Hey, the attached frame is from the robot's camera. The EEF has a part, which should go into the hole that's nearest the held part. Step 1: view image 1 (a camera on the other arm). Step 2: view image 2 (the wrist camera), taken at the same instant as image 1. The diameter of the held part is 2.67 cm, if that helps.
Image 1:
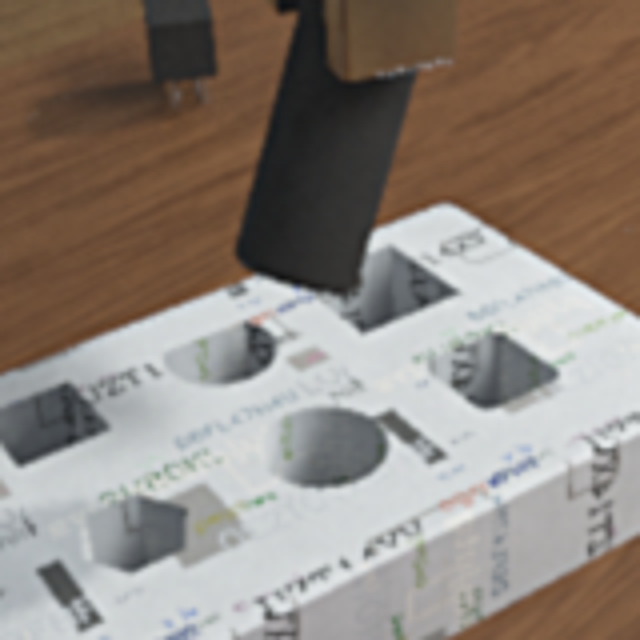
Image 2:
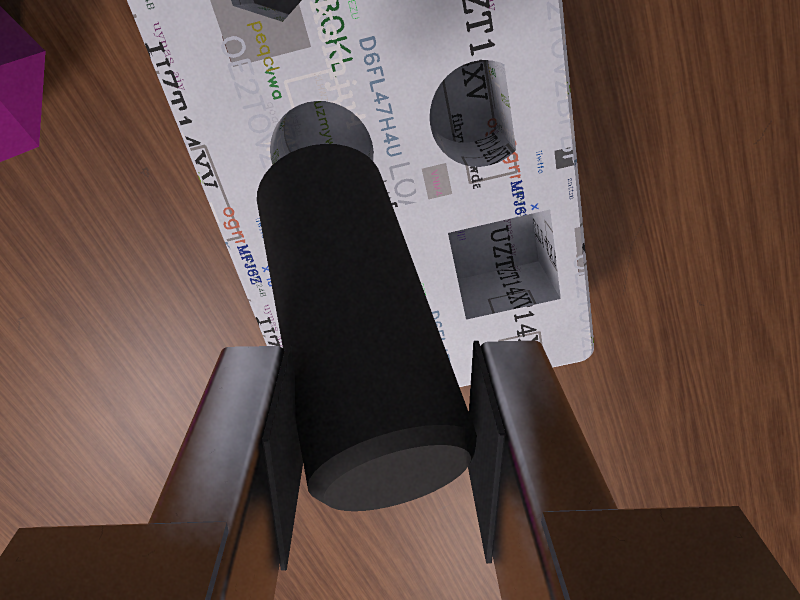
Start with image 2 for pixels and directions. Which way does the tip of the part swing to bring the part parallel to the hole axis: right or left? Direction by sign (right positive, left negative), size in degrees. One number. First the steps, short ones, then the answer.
Tip at (319, 189)
50 mm back along its center line: (375, 394)
If it were straight, that would be at (288, 300)
The difference has a component of 76.3 px right
At about 6.67 px/mm, that's 76.3 / 6.67 = 11.4 mm
Its tail end leans asin(11.4 / 50) = 13° that way, so its tip points left
Final answer: 13
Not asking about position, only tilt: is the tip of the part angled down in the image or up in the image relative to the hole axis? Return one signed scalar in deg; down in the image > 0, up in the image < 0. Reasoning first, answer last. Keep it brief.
Tip at (319, 189)
50 mm back along its center line: (375, 394)
If it were straight, that would be at (288, 300)
The difference has a component of 116.9 px down in the image
At about 5.61 px/mm, that's 116.9 / 5.61 = 20.8 mm
Its tail end leans asin(20.8 / 50) = 25° that way, so its tip points up in the image
Final answer: -25
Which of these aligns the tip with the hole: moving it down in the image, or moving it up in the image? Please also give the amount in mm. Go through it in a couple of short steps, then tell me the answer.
Tip at (319, 189), hole at (322, 154)
Gap along the axis ≈ 42.6 mm
Pushed straight in, it lands at (332, 142)
Its miss has a component of 11.9 px up in the image
Scale that way ≈ 3.62 px/mm
Offset = 11.9 / 3.62 = 3.3 mm
Final answer: 3.3 mm down
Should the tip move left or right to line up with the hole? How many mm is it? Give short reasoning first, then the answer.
Tip at (319, 189), hole at (322, 154)
Gap along the axis ≈ 42.6 mm
Pushed straight in, it lands at (332, 142)
Its miss has a component of 11.2 px right
Scale that way ≈ 3.62 px/mm
Offset = 11.2 / 3.62 = 3.1 mm
Final answer: 3.1 mm left
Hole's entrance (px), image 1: (323, 445)
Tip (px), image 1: (293, 277)
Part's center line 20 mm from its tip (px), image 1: (318, 184)
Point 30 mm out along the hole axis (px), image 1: (316, 332)
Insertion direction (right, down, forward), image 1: [0.08, 0.87, 0.48]
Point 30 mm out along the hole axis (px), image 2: (311, 186)
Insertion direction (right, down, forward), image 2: [-0.04, -0.47, 0.88]
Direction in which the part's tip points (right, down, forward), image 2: [-0.26, -0.77, 0.58]
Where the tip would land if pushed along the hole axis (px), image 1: (304, 441)
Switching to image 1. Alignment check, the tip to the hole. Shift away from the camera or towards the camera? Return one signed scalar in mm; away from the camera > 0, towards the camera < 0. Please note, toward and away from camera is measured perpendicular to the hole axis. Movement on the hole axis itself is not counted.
-1.9
